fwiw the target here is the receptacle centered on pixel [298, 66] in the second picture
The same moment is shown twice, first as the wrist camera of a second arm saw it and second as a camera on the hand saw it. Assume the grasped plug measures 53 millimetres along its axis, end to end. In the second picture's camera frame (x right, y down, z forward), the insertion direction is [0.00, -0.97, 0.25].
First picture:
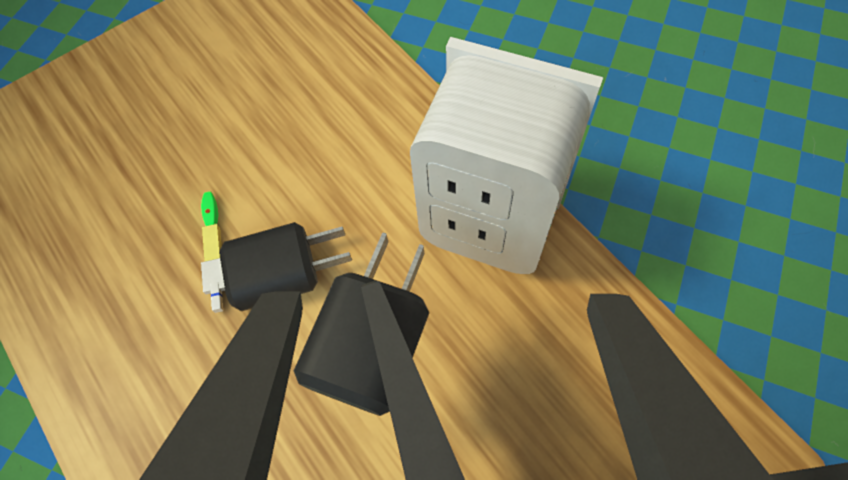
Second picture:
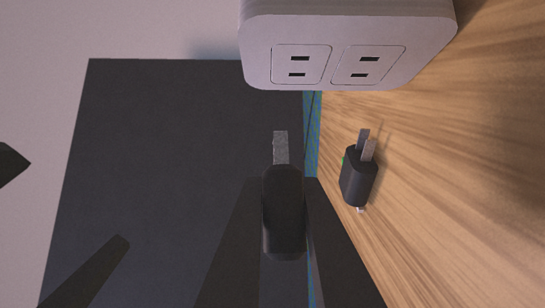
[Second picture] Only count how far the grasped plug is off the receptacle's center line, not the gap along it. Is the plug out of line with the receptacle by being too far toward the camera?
No
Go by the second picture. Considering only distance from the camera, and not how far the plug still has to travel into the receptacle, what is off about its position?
It is too far from the camera
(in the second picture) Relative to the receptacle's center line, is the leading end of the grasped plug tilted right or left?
left
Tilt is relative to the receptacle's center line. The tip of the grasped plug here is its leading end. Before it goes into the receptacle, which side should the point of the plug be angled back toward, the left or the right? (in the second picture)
It should be angled back toward the right.
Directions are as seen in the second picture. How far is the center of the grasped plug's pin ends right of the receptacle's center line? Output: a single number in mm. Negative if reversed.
-9
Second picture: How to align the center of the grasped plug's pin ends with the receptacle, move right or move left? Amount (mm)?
9 mm right
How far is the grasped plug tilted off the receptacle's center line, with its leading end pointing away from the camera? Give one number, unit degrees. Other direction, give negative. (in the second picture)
1.1
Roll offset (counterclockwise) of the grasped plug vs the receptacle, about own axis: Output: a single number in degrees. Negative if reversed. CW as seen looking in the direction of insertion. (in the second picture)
0.0
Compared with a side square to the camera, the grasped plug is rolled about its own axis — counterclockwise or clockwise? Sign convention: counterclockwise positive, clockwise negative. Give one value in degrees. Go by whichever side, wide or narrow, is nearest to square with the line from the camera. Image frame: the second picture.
-3.1
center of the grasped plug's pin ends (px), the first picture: (404, 242)
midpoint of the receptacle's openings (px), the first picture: (468, 192)
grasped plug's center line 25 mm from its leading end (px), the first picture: (375, 312)
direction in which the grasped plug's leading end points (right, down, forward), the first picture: [0.35, -0.87, 0.36]
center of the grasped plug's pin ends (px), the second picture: (279, 135)
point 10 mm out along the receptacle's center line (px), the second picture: (299, 86)
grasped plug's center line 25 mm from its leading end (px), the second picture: (281, 189)
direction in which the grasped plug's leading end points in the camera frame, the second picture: [-0.03, -0.96, 0.27]
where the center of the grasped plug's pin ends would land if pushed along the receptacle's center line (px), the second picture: (279, 80)
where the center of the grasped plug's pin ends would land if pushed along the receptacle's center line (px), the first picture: (436, 170)
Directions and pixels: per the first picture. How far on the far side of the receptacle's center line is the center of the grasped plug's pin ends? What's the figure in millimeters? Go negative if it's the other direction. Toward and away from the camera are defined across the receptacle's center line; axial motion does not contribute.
-6
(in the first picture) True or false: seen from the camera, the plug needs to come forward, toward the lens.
False
